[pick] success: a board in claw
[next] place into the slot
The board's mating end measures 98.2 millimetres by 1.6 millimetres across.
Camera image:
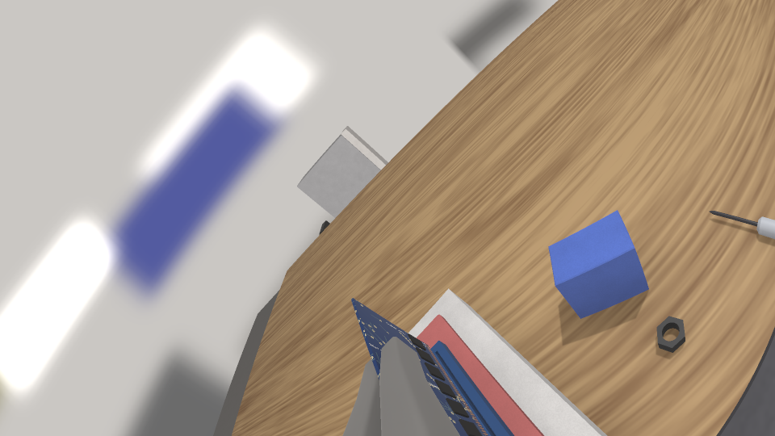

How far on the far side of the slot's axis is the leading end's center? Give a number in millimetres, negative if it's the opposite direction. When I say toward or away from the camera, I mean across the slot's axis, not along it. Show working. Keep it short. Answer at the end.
Leading end at (460, 397), slot at (467, 399)
Gap along the axis ≈ 9.5 mm
Pushed straight in, it lands at (470, 401)
Its miss has a component of 3.6 px nearer to the camera
Scale that way ≈ 1.35 px/mm
Offset = 3.6 / 1.35 = 2.7 mm
=> -2.7

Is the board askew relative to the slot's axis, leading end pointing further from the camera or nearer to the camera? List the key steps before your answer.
Leading end at (460, 397)
50 mm back along its center line: (394, 366)
If it were straight, that would be at (393, 363)
The difference has a component of 2.2 px nearer to the camera
At about 1.33 px/mm, that's 2.2 / 1.33 = 1.7 mm
Its back end leans asin(1.7 / 50) = 2° that way, so its leading end points further from the camera
=> further

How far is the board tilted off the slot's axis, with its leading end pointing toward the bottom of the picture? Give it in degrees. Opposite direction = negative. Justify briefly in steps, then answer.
Leading end at (460, 397)
50 mm back along its center line: (394, 366)
If it were straight, that would be at (393, 363)
The difference has a component of 1.8 px toward the bottom of the picture
At about 2.25 px/mm, that's 1.8 / 2.25 = 0.8 mm
Its back end leans asin(0.8 / 50) = 1° that way, so its leading end points toward the top of the picture
=> -1
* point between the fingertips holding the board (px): (391, 360)
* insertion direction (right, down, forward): [0.72, 0.62, 0.32]
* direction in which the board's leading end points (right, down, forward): [0.71, 0.61, 0.35]
